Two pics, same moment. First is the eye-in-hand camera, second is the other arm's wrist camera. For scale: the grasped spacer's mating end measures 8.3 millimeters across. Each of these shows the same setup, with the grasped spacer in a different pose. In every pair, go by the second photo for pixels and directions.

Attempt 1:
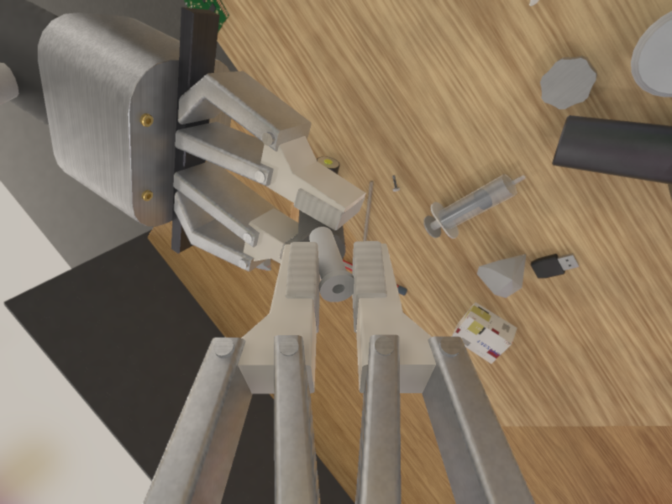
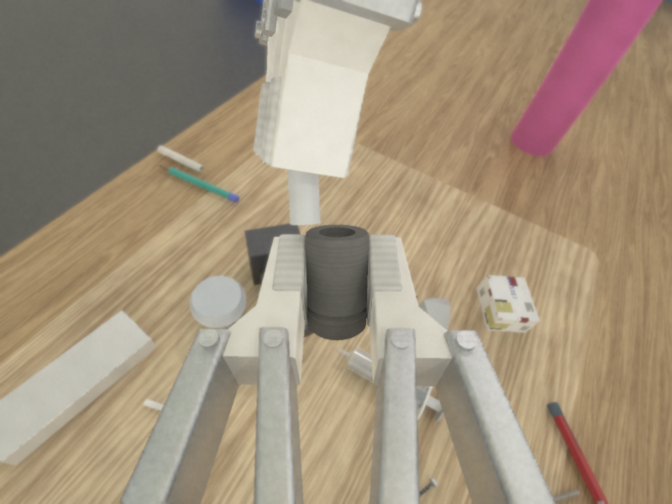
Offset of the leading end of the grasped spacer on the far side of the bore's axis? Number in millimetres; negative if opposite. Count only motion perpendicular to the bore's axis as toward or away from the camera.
-2
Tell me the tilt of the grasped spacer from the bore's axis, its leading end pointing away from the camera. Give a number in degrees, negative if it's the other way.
-10

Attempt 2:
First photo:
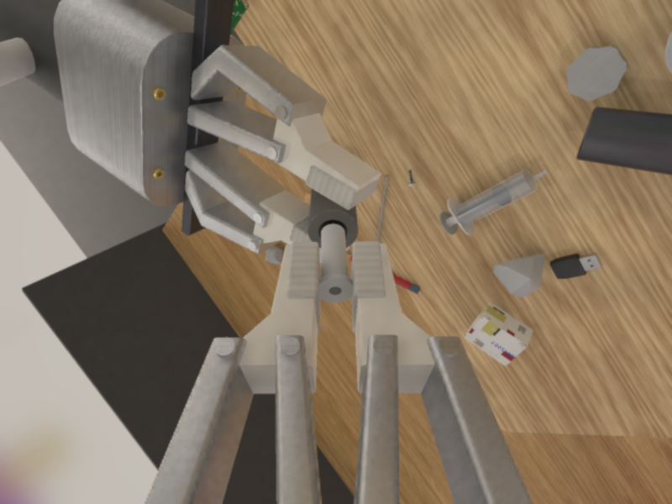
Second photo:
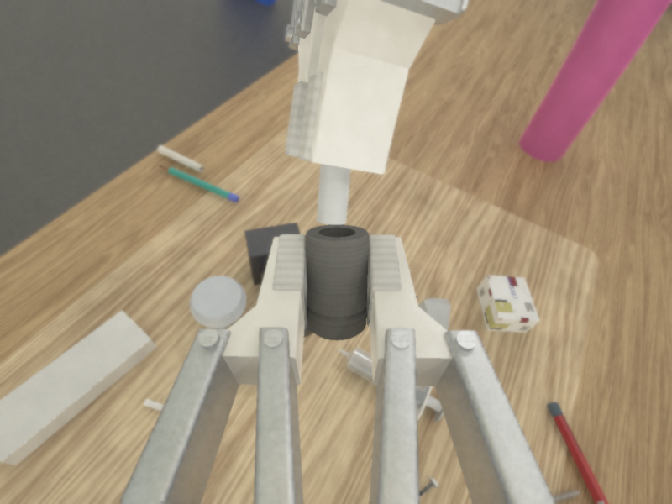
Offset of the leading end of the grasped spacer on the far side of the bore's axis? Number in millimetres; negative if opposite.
0
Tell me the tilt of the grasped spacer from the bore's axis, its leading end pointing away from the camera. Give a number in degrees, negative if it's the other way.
-3
